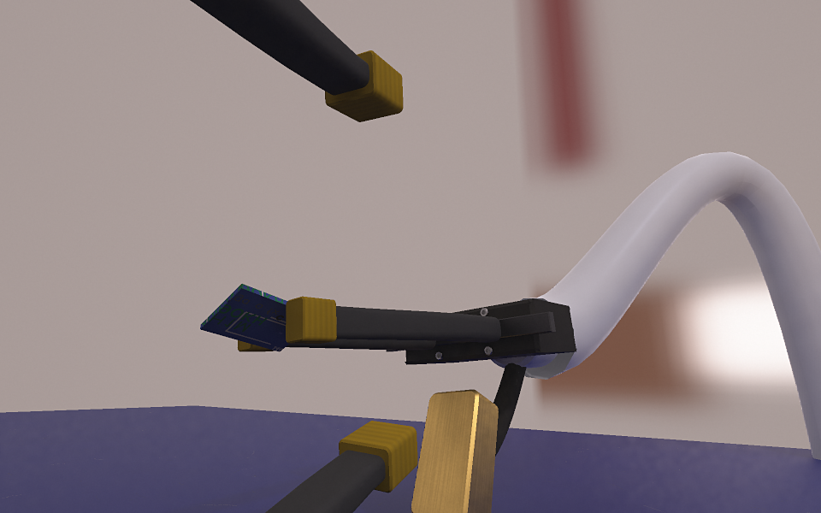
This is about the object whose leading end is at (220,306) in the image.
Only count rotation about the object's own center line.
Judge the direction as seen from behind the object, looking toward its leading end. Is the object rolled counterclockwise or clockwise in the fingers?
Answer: clockwise
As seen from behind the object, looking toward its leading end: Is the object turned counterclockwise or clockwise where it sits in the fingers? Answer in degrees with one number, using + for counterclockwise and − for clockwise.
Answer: -27
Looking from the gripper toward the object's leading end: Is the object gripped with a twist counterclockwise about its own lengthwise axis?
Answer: no
